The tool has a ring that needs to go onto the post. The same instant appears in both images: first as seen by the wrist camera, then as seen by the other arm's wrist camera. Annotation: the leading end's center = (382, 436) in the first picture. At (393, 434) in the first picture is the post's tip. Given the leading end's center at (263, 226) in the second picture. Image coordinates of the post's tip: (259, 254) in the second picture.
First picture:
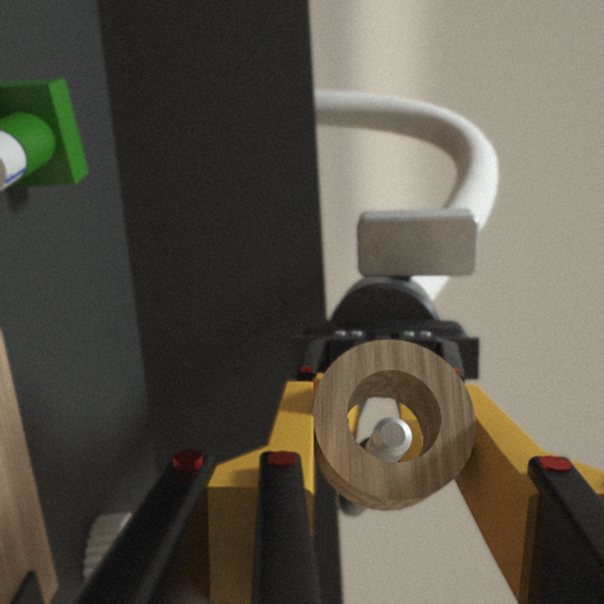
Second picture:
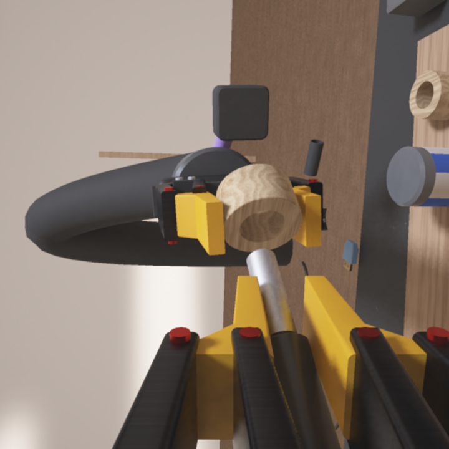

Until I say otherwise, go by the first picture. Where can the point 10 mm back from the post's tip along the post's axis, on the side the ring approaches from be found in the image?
(398, 425)
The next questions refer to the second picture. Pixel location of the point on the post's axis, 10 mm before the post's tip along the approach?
(254, 234)
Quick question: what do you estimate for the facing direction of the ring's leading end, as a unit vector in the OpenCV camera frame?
[0.15, 0.73, -0.67]
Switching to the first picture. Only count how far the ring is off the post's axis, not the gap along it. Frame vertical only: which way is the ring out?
Toward the bottom
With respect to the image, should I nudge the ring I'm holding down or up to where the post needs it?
up
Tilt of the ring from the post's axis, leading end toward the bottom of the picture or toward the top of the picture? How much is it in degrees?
0°
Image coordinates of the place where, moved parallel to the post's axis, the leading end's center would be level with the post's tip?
(373, 451)
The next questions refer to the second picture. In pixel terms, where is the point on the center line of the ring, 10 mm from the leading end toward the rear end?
(258, 209)
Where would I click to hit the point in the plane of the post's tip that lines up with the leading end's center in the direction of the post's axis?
(272, 260)
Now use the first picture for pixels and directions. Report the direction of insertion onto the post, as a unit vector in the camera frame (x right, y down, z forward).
[0.00, 0.46, 0.89]
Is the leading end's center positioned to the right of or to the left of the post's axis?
Left
